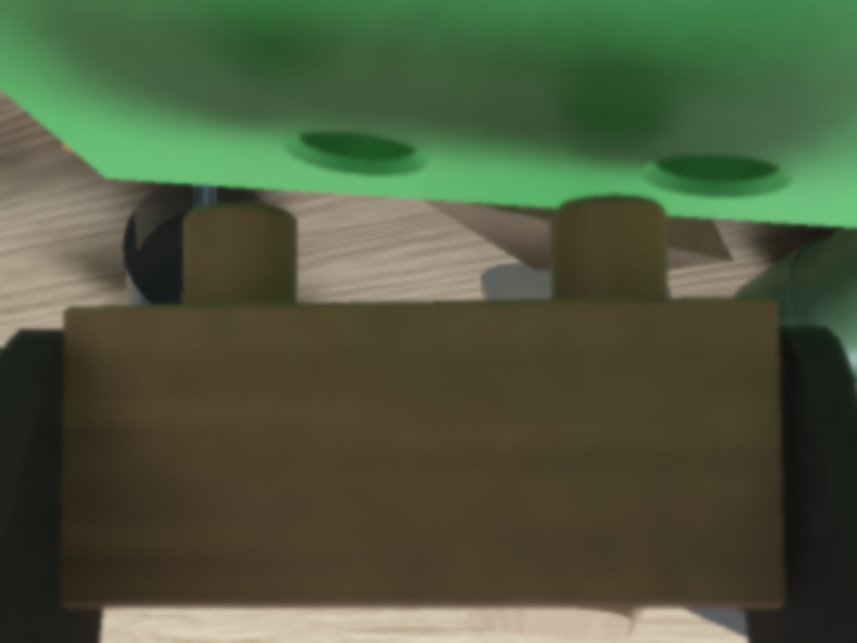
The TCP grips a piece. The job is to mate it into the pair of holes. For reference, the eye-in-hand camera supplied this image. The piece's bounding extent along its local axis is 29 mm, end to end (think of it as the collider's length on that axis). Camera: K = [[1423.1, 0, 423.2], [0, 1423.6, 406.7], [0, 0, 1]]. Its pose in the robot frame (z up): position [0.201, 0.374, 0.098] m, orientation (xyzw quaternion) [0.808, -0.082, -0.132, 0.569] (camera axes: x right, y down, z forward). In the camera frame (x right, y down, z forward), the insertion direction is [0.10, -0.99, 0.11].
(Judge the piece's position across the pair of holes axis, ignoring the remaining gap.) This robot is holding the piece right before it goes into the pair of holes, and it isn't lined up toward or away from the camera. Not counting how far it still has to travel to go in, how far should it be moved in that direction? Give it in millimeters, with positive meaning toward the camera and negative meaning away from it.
-2.2 mm
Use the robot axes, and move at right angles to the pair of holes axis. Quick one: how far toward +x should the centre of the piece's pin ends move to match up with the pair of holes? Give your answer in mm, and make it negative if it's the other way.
6.9
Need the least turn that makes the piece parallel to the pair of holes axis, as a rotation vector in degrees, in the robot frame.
[-4, -5, -1]
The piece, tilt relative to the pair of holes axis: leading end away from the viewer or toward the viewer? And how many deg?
2 degrees toward
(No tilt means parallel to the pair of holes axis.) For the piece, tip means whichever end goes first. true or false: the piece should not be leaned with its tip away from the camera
false
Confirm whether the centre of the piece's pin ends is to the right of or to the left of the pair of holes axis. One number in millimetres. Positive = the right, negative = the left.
-7.8
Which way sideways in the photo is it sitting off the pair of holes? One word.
left
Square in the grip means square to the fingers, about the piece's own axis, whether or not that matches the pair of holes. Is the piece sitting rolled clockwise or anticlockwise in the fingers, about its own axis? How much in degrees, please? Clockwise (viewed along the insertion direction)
4 degrees anticlockwise
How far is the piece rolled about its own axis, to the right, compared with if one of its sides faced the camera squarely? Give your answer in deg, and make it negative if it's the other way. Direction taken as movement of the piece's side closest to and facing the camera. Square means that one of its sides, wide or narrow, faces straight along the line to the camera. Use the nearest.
-4
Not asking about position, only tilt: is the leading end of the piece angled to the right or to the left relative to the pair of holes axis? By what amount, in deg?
6 degrees left
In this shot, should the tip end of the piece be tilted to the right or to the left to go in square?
It should be tilted to the right.
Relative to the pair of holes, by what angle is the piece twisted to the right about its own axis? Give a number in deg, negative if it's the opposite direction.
3
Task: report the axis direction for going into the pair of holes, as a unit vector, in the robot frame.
[0.04, 0.21, -0.98]
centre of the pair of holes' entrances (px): [532, 165]
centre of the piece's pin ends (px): [422, 209]
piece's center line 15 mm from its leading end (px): [423, 413]
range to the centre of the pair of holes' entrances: 10.9 cm
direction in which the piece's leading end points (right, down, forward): [0.00, -1.00, 0.08]
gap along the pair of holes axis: 4.6 mm
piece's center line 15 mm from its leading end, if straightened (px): [402, 411]
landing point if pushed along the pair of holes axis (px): [428, 147]
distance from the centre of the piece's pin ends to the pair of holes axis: 8.1 mm
